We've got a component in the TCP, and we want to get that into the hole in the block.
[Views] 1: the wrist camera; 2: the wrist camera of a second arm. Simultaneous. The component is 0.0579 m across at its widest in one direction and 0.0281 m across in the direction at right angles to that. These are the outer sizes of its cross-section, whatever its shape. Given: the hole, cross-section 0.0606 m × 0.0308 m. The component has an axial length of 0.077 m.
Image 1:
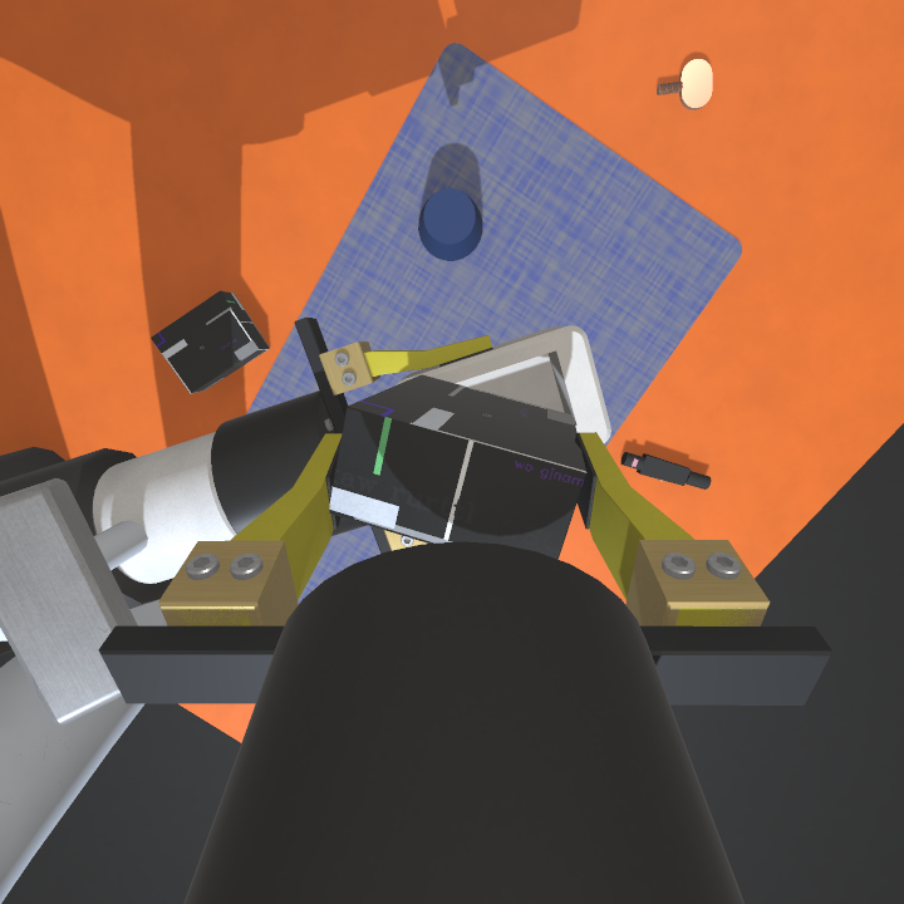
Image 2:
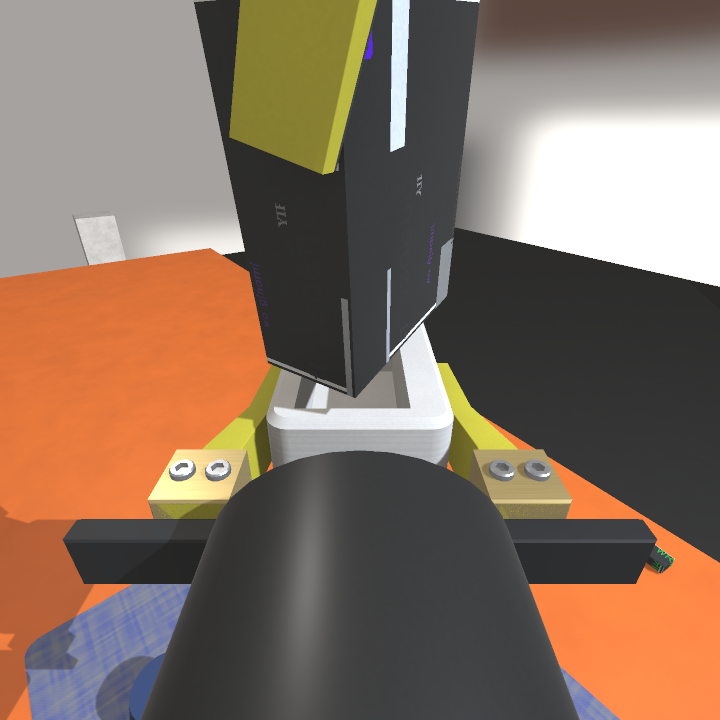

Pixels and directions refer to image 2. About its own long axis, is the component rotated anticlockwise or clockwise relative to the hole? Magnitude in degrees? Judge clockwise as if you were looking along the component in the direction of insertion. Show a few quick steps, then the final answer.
Across its leading end, its midline runs from [328, 315] to [408, 339]
Matched to the hole, that would run from [320, 328] to [413, 325]
So it's rolled about 32° clockwise
=> 32° clockwise
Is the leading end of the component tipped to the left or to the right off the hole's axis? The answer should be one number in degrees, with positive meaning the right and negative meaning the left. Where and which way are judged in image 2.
2
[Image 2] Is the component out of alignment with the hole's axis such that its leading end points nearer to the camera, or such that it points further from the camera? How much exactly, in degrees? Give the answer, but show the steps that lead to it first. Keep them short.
If it were straight, the component would be seen about 66° from end-on
It's seen about 57° from end-on
Its rear end leans 66 - 57 = 9° nearer to the camera, so its leading end points further from the camera
=> 9° further
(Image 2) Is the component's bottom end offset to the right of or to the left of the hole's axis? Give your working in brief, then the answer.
Leading end at [366, 326], hole at [353, 354]
Gap along the axis ≈ 11.9 mm
Pushed straight in, it lands at [366, 361]
Its miss has a component of 12.5 px to the right
Scale that way ≈ 3.1 px/mm
Offset = 12.5 / 3.1 = 4.0 mm
=> Right
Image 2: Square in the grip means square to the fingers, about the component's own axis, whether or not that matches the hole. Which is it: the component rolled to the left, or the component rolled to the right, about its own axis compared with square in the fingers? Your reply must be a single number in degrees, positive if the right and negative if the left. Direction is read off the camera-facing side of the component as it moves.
-14
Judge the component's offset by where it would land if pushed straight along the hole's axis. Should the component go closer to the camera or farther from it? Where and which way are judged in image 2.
Farther
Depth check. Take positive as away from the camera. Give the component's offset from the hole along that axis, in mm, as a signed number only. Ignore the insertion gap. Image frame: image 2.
-4.4
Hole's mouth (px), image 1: [492, 412]
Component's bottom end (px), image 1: [486, 430]
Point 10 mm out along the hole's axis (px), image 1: [494, 415]
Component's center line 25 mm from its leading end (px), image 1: [478, 445]
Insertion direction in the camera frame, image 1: [0.02, -0.22, 0.98]
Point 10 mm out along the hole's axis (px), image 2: [353, 326]
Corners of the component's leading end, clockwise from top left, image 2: [268, 364], [374, 278], [446, 296], [355, 399]
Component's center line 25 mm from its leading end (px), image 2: [365, 248]
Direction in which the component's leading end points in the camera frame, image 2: [0.03, 0.79, 0.61]
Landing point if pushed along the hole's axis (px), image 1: [485, 424]
